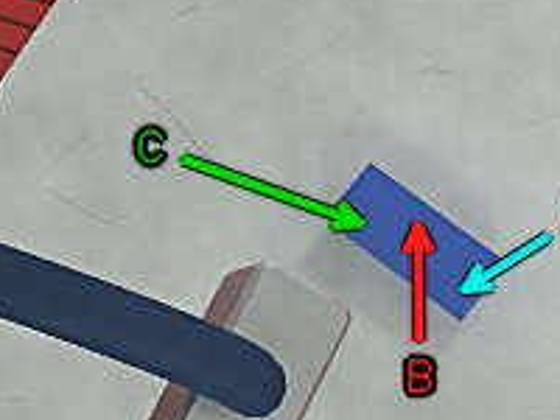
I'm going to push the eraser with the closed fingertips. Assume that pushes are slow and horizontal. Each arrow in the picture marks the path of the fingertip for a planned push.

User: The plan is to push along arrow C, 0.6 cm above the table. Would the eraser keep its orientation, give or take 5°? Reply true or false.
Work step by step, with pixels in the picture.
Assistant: The push goes from (185, 160) to (359, 223).
In the picture, it goes mostly right.
The center of mass is at (415, 241).
The push's line passes through the center of mass.
Pushing right, through the center of mass, slides it with almost no turn.
Answer: true
